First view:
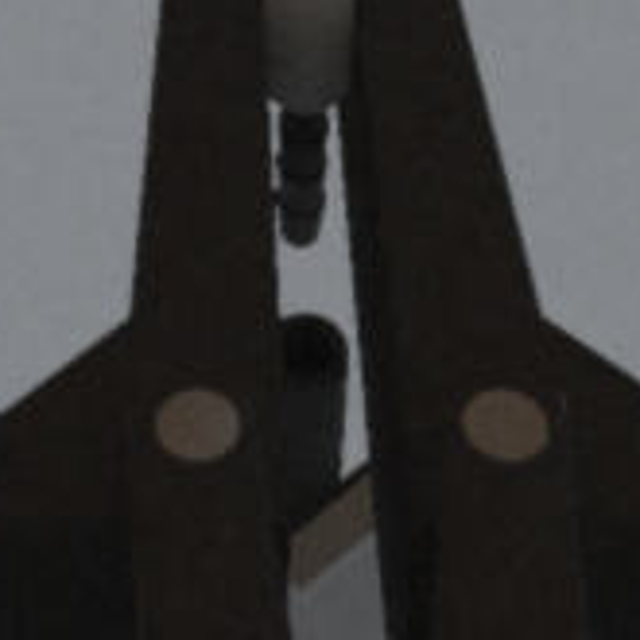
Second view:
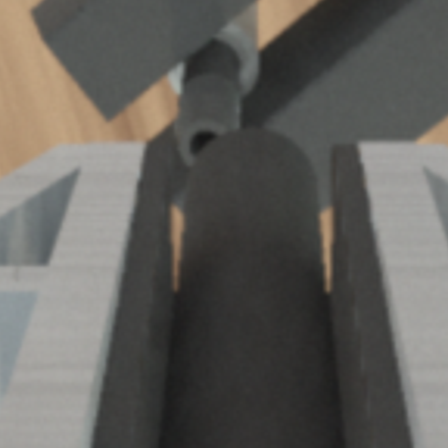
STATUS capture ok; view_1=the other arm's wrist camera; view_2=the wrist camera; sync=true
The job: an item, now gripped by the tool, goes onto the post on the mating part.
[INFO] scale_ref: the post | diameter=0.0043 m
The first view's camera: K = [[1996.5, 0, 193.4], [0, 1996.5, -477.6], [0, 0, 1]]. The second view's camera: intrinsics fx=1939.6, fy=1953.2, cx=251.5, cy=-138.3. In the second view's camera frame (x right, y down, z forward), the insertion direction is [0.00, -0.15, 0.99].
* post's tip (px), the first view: (299,230)
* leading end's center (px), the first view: (306,350)
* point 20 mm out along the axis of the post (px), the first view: (295,361)
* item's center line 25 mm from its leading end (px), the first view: (300,497)
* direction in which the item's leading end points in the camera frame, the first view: [-0.01, -0.80, -0.60]
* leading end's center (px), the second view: (251,190)
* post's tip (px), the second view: (205,145)
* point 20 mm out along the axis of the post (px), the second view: (196,258)
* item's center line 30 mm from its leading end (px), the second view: (251,423)
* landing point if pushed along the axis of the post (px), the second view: (251,124)
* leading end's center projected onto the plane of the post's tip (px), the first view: (310,263)

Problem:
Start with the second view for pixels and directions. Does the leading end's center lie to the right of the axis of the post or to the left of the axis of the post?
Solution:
right

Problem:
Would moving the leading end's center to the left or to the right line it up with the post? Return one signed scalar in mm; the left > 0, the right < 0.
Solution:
2.9

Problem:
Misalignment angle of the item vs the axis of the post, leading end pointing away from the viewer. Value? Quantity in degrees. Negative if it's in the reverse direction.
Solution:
0

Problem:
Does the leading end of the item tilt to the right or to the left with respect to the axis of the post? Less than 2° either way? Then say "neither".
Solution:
neither

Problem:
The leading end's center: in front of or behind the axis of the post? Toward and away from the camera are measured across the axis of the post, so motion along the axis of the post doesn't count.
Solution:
in front

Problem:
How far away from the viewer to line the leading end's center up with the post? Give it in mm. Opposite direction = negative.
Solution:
1.5

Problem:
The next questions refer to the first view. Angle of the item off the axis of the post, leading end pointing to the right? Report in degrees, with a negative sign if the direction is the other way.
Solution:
0
